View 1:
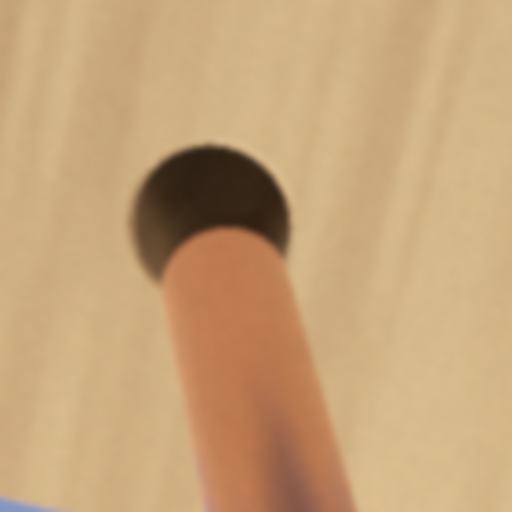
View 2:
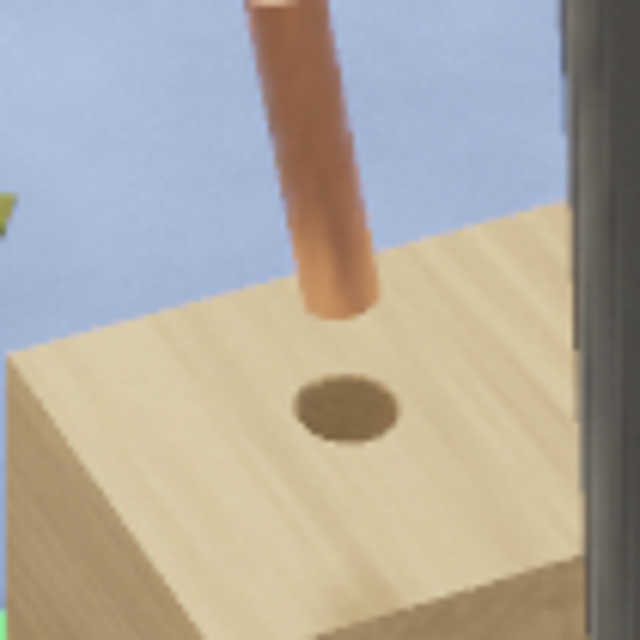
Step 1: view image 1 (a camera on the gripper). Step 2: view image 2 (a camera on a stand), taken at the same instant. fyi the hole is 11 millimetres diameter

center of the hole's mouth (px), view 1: x=212, y=225
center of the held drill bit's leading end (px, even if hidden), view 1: x=225, y=286
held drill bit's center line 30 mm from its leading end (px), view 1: x=276, y=495
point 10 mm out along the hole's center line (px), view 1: x=203, y=266
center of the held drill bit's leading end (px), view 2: x=342, y=301
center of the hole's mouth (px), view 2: x=347, y=408
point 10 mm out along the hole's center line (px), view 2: x=351, y=335
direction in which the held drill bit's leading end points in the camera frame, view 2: [0.16, 0.82, 0.55]
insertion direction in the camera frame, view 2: [-0.02, 0.83, 0.55]
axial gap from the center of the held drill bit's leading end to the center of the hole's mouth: 15.6 mm
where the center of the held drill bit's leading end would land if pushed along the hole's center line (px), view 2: x=337, y=415
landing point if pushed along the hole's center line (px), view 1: x=236, y=221
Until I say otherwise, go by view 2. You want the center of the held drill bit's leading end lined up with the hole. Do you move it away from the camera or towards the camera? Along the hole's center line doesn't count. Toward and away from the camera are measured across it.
away
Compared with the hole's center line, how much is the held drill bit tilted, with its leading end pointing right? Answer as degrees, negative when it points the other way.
11
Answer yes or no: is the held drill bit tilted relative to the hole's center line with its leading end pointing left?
no
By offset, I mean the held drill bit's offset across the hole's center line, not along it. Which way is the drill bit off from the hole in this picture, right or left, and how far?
Left, 1.0 mm
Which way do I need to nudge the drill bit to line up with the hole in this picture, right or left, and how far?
Right, 1.0 mm
